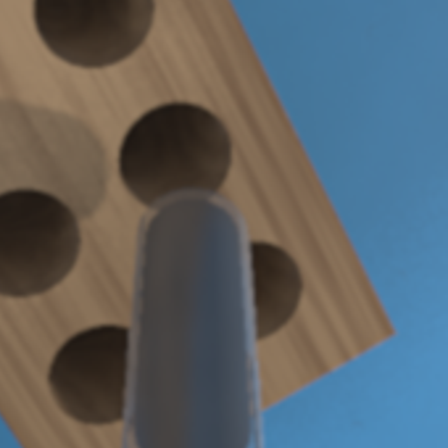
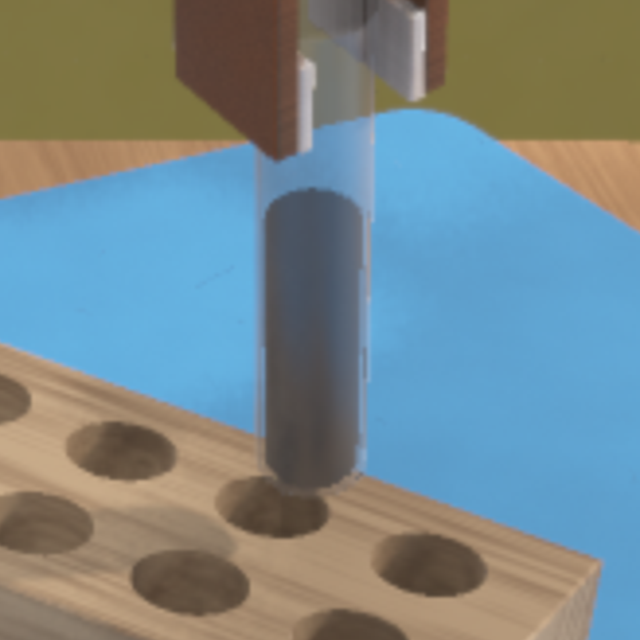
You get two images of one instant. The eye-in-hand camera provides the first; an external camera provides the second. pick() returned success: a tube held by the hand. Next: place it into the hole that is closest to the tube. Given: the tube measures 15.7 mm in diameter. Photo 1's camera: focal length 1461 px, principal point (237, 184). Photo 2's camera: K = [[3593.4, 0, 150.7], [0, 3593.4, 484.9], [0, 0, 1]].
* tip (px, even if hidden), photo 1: (192, 234)
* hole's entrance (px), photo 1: (175, 157)
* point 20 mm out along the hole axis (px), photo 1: (208, 206)
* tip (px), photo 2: (311, 464)
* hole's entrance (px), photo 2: (272, 506)
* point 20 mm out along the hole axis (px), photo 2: (288, 388)
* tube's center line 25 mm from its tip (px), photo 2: (312, 334)
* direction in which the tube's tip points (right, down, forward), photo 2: [0.02, 0.72, 0.69]
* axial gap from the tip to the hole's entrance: 11.4 mm
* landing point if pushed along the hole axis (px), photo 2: (301, 531)
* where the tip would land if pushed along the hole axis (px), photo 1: (174, 205)
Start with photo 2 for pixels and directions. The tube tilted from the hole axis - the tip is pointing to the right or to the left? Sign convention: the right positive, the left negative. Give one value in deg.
5
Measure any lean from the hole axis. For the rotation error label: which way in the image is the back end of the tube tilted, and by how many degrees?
Left, 5°
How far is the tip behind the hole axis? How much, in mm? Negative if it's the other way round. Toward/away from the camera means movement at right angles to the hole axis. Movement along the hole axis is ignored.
-5.8
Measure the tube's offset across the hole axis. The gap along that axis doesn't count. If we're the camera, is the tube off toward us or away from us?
toward us
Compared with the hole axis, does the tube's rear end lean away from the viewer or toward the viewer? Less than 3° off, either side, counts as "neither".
toward
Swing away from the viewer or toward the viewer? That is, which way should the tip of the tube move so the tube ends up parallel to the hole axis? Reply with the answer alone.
toward
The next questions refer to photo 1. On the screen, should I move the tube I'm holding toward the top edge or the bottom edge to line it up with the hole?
top
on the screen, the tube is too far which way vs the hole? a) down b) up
a
